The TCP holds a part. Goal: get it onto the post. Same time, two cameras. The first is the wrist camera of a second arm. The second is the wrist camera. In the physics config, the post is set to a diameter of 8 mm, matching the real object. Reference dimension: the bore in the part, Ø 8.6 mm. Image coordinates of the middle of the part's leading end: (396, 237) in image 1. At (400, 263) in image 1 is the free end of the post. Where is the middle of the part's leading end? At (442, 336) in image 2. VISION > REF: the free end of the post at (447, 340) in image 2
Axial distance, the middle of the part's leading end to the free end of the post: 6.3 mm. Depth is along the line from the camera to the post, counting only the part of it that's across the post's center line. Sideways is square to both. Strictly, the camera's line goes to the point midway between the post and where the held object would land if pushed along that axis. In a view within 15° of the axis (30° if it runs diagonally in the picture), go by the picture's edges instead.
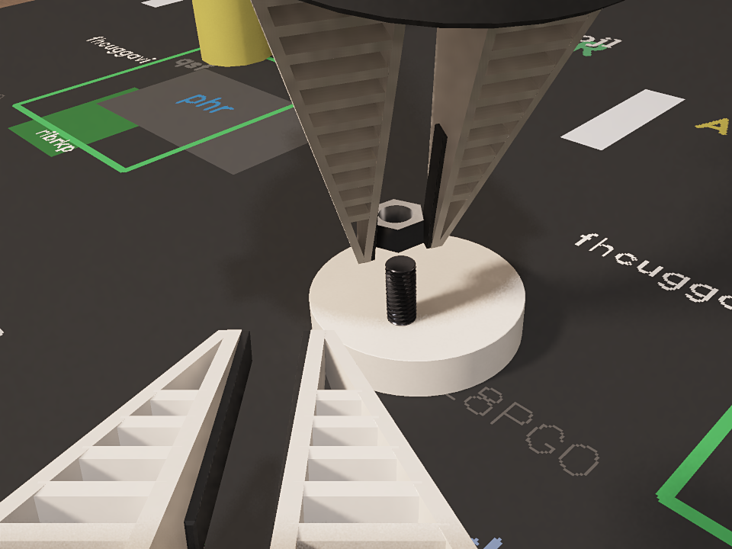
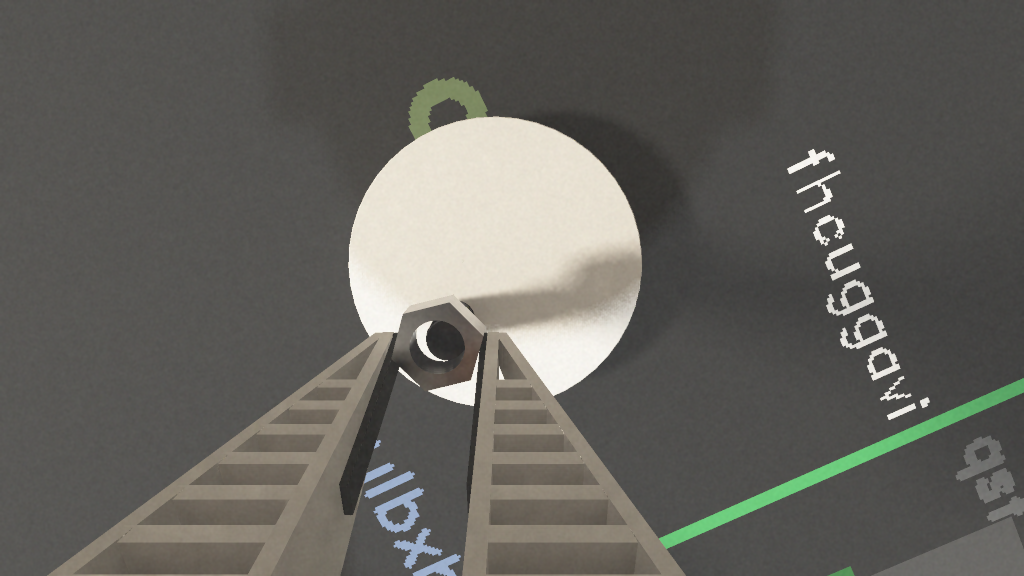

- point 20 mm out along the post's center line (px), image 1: (398, 193)
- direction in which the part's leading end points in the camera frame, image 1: [0.05, 0.82, 0.57]
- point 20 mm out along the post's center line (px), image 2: (432, 375)
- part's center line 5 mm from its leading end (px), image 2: (438, 344)
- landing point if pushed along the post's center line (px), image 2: (446, 327)
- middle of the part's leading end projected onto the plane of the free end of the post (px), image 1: (396, 258)
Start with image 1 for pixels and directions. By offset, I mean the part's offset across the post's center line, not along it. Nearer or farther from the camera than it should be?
farther
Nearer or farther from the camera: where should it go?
nearer
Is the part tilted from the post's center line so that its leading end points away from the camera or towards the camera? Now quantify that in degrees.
0 deg
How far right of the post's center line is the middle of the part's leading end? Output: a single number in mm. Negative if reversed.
-0.9
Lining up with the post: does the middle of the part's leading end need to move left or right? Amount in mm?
0.9 mm right
